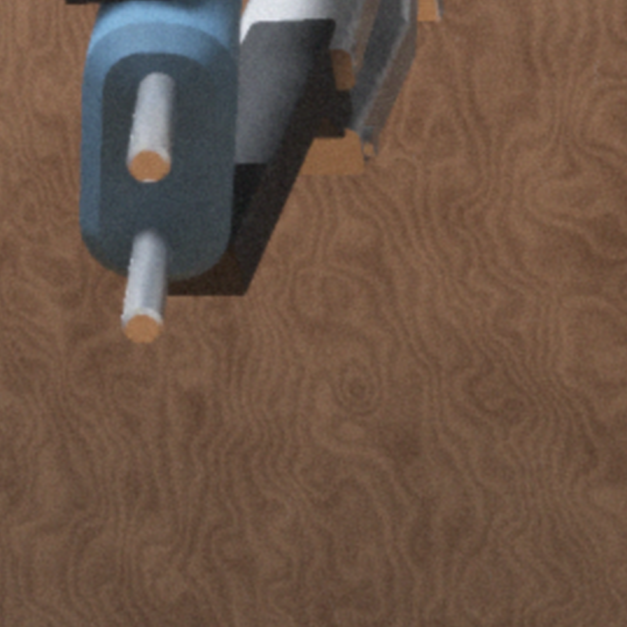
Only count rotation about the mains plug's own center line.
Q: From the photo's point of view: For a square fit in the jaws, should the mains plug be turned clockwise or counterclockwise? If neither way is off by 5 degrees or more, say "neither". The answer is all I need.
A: counterclockwise

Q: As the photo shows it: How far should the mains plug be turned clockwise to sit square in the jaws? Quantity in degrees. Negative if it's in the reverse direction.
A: -14

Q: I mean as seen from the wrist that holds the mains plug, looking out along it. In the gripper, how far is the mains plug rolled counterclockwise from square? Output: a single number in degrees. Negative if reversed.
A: 14
